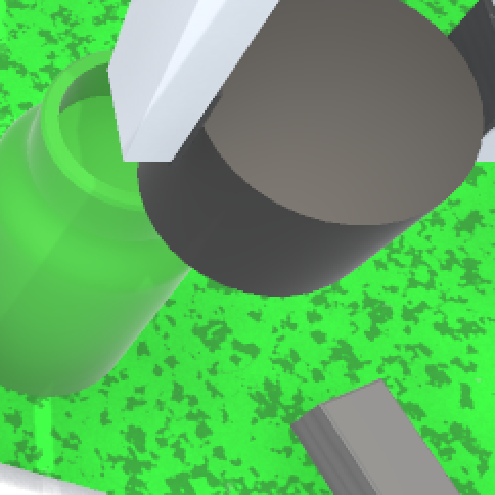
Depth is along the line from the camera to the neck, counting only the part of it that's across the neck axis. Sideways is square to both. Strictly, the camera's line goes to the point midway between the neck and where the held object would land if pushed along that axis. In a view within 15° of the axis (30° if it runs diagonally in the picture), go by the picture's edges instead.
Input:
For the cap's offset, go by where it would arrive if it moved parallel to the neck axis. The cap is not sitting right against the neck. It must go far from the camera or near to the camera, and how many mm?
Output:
Far from the camera, by 4.7 mm.
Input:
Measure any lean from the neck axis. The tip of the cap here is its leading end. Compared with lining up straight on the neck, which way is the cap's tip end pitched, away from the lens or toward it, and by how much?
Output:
Away from the lens, 5°
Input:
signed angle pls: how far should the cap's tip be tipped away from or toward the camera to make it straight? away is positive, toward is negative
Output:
-5°
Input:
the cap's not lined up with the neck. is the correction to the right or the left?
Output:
to the left
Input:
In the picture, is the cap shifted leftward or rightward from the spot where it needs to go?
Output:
It's shifted rightward.
